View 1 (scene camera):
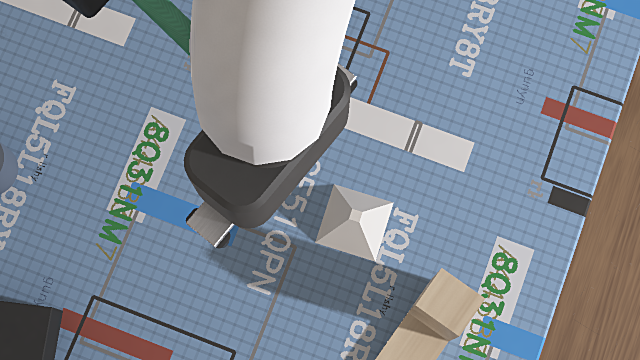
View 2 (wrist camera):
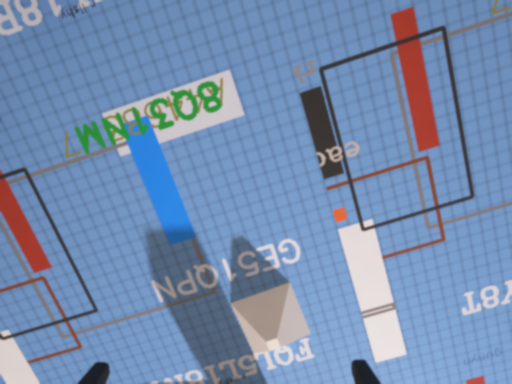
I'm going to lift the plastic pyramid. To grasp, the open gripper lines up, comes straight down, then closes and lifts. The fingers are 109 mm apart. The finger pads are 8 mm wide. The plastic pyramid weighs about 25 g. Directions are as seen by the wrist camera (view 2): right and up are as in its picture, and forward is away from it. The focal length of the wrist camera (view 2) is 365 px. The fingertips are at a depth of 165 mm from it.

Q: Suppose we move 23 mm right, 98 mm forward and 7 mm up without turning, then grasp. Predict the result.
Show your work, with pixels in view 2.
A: Open fingertips: (196, 292) and (347, 291)
Their height above the table: 13 mm
Way in: clear.
Between the pads: nothing. They close 8 mm to the side of it.
Answer: The fingers miss it, and close on air.
